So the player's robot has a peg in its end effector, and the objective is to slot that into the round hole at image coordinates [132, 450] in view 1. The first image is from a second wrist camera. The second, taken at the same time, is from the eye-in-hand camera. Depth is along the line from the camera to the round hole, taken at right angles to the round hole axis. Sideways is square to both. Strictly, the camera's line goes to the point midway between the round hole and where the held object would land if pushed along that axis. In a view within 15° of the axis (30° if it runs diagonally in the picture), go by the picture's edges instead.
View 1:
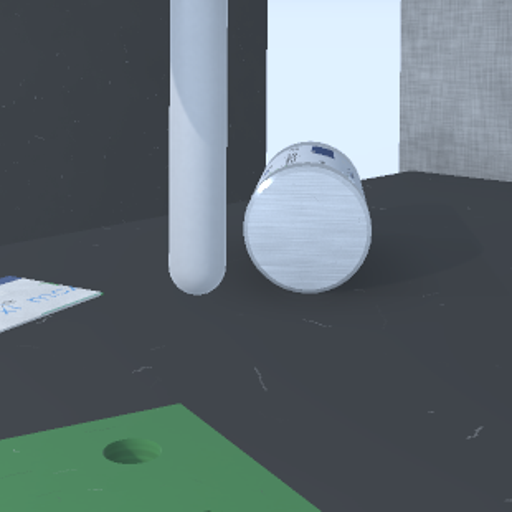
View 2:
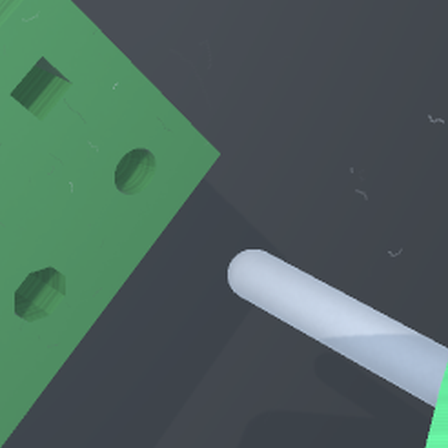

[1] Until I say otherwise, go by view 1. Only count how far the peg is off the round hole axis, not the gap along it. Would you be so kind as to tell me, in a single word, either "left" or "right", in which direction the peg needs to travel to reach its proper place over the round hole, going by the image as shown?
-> left
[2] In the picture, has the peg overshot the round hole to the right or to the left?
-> It has overshot to the right.
